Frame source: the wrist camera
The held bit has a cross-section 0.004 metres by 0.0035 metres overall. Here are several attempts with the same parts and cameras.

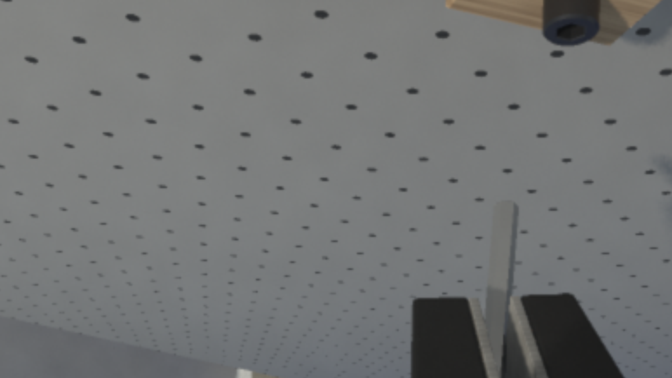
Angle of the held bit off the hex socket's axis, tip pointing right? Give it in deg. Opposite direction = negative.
2.3
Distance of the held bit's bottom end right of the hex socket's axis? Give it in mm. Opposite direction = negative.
-8.8
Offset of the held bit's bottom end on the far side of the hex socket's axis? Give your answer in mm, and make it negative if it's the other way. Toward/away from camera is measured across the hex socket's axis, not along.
16.0
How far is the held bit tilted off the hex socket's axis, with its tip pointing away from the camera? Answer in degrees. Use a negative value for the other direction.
3.0
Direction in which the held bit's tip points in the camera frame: [0.11, -0.97, 0.21]

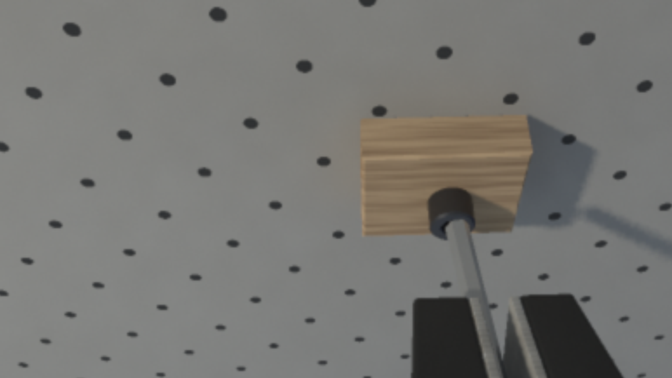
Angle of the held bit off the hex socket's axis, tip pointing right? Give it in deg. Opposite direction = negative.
-5.9
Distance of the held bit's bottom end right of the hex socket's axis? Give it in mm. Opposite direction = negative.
0.7
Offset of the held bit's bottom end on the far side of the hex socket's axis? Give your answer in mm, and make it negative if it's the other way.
-4.8
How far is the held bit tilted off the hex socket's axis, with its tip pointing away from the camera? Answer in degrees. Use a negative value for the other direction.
-1.5
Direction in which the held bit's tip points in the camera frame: [-0.14, -0.87, 0.47]

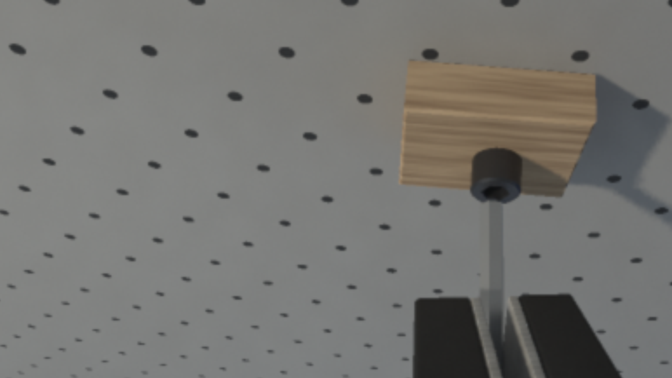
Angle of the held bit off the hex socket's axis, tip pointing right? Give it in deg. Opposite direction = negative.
-2.6
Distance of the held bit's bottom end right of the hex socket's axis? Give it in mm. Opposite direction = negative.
-0.5
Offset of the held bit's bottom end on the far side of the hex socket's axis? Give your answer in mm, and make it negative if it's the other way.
1.4
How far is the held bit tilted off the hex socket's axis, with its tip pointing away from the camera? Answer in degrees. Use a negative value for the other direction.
-7.6
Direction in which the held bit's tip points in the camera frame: [0.03, -0.98, 0.21]

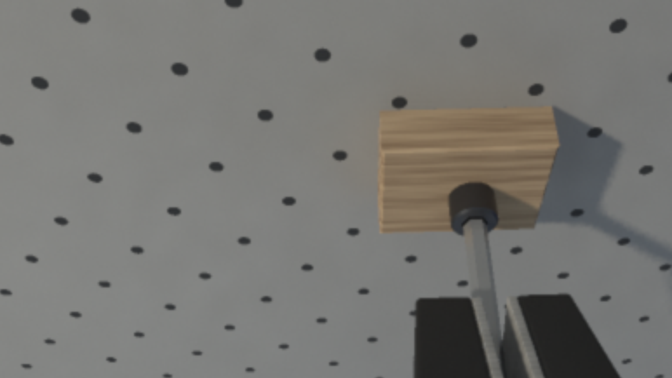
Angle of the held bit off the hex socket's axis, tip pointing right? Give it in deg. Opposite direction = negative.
0.0
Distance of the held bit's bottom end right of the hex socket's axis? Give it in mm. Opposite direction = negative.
0.0
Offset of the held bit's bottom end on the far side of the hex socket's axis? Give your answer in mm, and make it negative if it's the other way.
0.0
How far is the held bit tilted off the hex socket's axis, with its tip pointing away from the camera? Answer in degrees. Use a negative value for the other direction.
0.0
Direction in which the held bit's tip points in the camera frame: [-0.04, -0.87, 0.49]

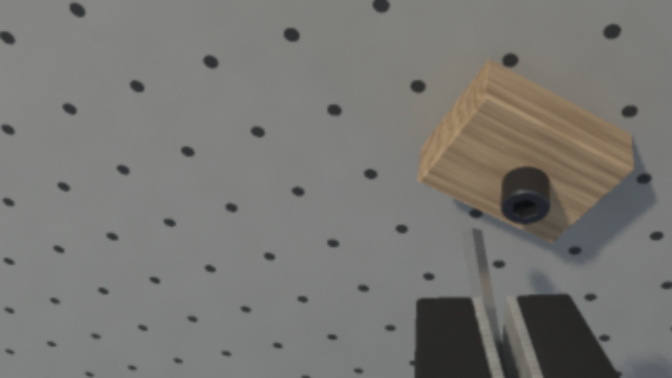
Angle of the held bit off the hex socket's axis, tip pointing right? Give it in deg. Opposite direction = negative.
-9.9
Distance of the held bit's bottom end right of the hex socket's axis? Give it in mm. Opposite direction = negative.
-8.7
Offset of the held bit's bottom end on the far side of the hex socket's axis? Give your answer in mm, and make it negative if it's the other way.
5.1
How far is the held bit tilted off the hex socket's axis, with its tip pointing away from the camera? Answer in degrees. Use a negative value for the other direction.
0.2
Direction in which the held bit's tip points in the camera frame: [-0.04, -0.82, 0.57]

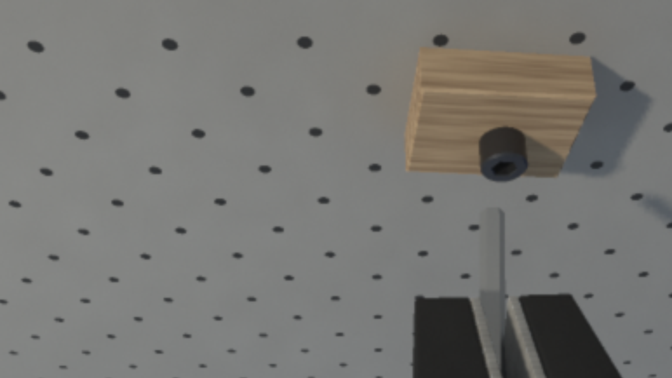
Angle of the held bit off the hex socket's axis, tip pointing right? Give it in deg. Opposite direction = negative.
3.6
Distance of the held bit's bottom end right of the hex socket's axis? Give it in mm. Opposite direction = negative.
-2.6
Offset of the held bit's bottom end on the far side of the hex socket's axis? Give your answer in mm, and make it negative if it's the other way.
-2.0
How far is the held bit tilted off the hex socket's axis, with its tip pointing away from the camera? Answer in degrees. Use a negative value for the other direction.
-5.0
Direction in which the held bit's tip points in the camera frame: [0.05, -0.94, 0.33]

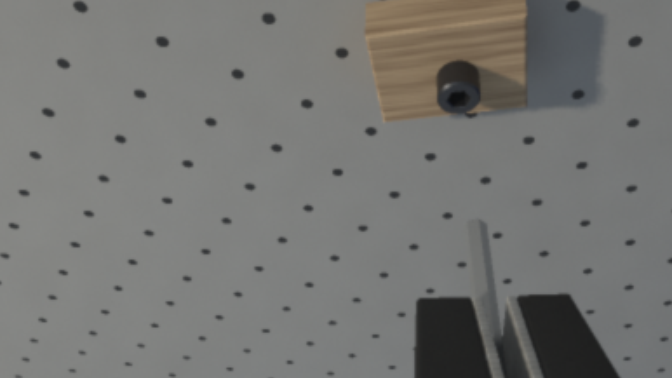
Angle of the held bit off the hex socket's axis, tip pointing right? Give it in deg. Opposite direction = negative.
-3.4
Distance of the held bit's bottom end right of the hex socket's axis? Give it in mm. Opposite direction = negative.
1.8
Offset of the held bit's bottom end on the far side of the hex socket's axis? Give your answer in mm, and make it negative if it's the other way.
1.3
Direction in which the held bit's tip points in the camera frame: [-0.04, -0.87, 0.49]

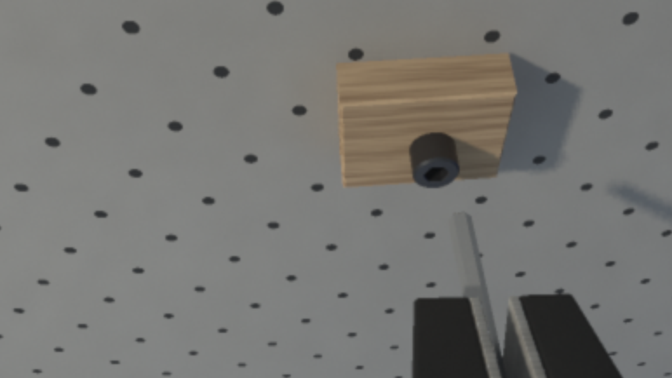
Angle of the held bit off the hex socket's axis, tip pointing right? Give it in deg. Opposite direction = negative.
-2.3
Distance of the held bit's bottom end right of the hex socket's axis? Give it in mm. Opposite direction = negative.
2.7
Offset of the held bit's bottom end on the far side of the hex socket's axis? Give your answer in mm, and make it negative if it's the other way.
1.2
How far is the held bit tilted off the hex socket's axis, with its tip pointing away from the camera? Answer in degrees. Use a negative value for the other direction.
-3.7
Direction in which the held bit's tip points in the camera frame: [-0.14, -0.91, 0.38]
